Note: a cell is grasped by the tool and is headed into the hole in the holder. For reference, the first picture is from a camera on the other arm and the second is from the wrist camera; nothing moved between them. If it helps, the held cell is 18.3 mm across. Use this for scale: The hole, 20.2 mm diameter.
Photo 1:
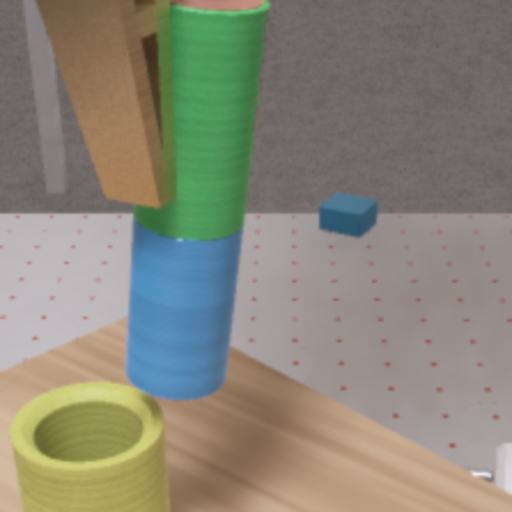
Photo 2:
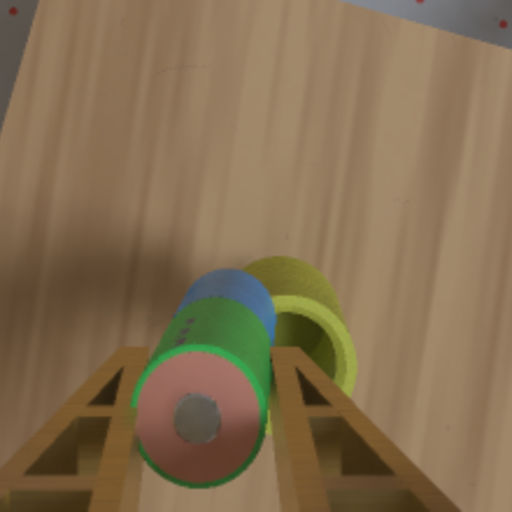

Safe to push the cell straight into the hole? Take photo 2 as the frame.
No. Swing the cell's tail end 3° right and 6° to the far side, pivoting on its leading end. Shift the cell 10.8 mm right and 12.8 mm to the far side. Then slide it straight in.
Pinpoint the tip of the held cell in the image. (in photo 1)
(175, 373)
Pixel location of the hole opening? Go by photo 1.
(87, 423)
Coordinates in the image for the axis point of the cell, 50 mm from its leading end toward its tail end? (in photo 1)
(198, 98)
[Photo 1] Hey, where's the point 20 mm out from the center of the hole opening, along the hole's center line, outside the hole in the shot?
(76, 327)
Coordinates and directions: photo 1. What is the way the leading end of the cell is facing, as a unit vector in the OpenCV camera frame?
[-0.09, 0.82, 0.56]
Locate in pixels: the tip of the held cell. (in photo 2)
(228, 316)
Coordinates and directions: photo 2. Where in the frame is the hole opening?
(286, 365)
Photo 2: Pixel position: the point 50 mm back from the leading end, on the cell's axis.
(206, 386)
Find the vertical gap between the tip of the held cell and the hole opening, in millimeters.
7.9 mm
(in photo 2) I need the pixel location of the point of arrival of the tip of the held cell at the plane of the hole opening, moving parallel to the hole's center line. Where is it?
(228, 304)
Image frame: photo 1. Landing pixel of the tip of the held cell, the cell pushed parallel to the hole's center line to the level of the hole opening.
(177, 409)
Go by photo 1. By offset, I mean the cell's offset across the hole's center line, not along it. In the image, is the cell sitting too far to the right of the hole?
Yes
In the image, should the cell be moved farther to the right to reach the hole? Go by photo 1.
No
